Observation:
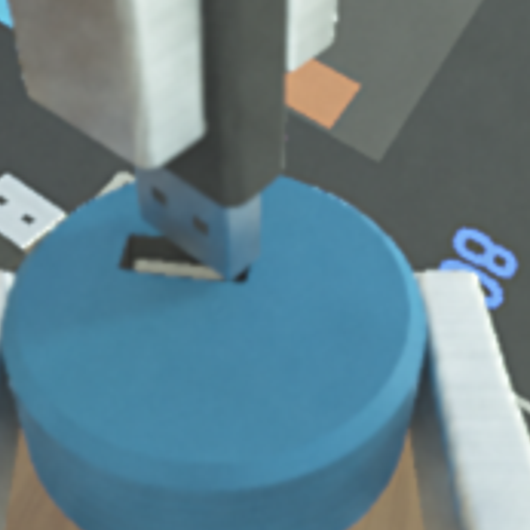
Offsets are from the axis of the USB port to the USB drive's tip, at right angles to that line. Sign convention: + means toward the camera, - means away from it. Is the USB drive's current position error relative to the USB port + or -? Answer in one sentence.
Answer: The error is -.
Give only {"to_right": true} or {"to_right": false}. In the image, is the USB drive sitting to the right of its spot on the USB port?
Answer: {"to_right": true}
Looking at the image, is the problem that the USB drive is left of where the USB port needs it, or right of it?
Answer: It's right of it.
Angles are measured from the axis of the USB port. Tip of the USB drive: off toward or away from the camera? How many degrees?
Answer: Away, 5.0°
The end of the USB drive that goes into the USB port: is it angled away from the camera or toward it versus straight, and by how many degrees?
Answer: Away from the camera, 5.0°
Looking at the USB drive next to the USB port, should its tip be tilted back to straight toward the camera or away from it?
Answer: Its tip should be tilted back toward the camera.
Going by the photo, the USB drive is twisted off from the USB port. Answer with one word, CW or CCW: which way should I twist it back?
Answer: CCW
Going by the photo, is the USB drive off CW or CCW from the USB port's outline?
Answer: It's off 34.0° CW.
